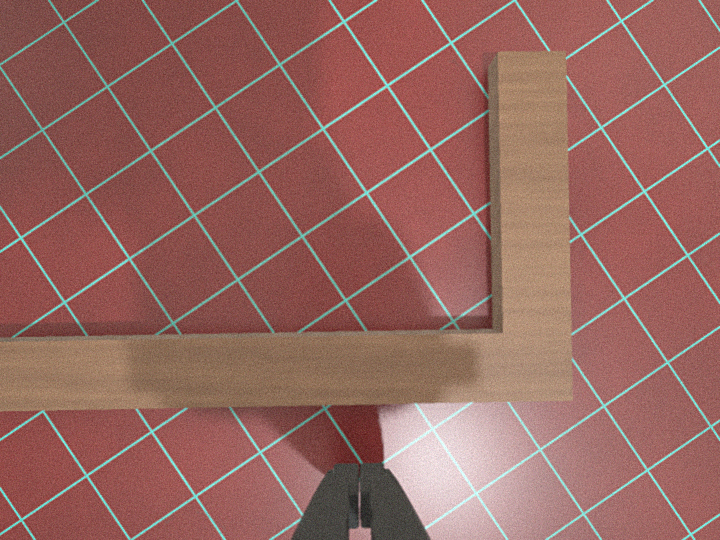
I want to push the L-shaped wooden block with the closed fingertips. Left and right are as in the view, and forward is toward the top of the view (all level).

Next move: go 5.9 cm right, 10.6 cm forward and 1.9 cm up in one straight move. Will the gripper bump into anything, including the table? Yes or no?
Yes
